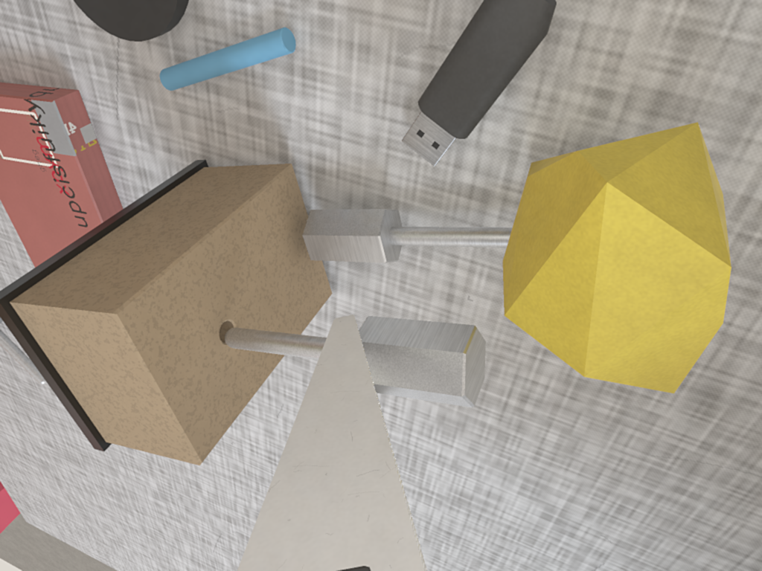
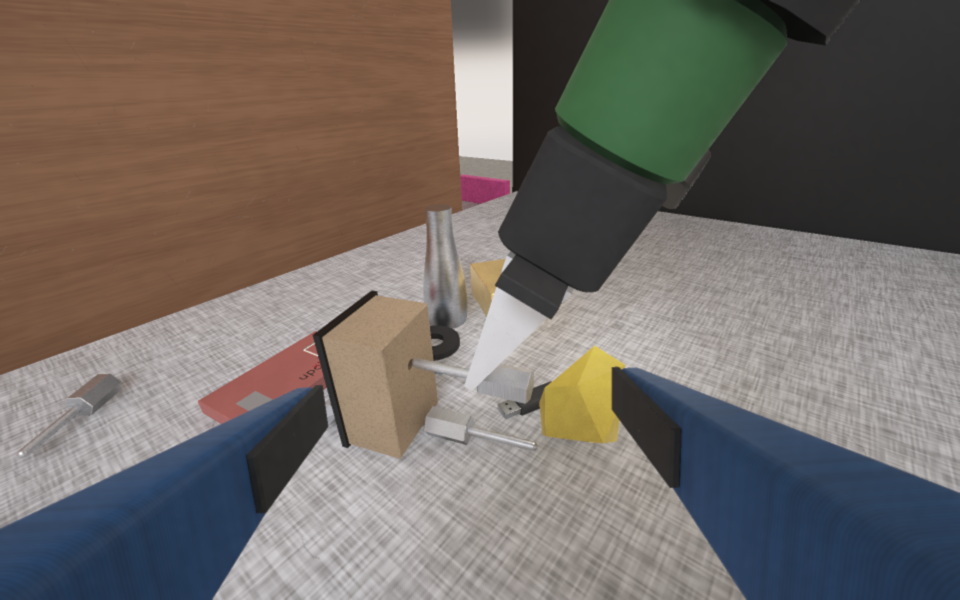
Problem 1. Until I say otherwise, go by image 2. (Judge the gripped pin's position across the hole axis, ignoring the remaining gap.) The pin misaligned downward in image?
No
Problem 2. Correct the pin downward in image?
Yes
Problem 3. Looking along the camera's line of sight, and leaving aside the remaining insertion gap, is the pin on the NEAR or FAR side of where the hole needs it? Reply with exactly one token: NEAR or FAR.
NEAR
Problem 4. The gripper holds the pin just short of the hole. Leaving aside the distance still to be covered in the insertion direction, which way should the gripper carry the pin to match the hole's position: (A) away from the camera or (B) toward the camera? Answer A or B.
A
